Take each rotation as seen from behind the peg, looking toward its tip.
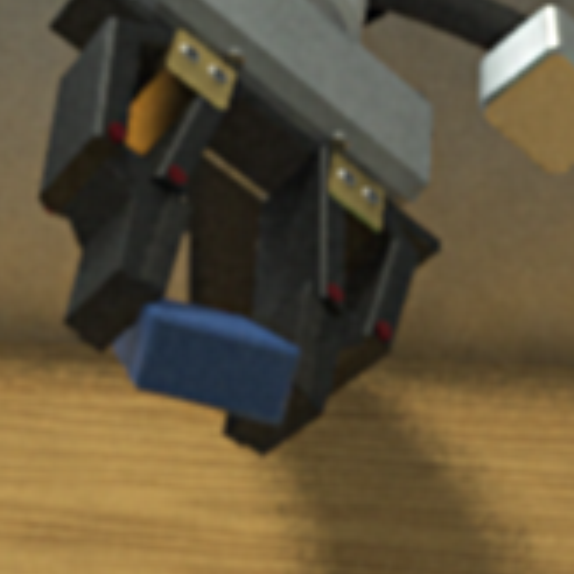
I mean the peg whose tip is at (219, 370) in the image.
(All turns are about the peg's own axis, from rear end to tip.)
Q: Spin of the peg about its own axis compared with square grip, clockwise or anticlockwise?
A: Clockwise
